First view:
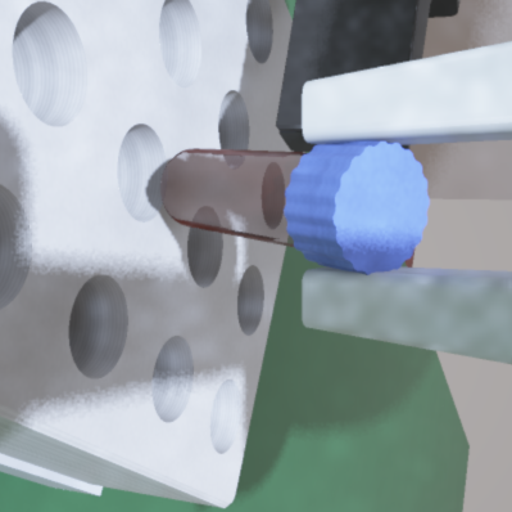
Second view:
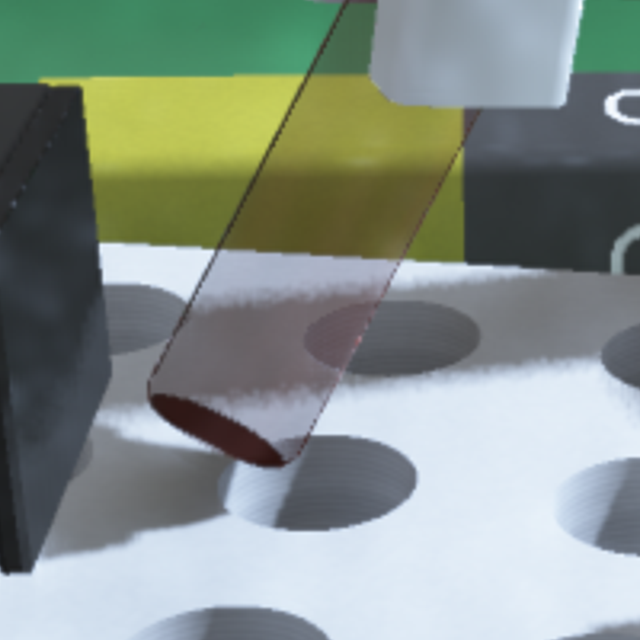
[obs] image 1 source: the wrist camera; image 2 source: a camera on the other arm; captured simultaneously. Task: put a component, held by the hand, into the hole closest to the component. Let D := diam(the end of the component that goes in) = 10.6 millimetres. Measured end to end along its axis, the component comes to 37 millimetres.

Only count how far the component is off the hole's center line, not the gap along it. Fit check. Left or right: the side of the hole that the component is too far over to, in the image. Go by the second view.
Left
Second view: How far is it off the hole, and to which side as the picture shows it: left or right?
6 mm to the left
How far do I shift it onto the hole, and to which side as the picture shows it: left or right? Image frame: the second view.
6 mm to the right
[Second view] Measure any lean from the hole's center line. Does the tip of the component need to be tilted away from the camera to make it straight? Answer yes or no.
yes
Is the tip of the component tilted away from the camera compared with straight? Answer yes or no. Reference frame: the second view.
no
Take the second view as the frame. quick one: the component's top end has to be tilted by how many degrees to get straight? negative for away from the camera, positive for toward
+12°
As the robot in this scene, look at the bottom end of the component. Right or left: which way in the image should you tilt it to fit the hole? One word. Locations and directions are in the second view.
right
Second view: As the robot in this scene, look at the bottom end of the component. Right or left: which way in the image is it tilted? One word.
left
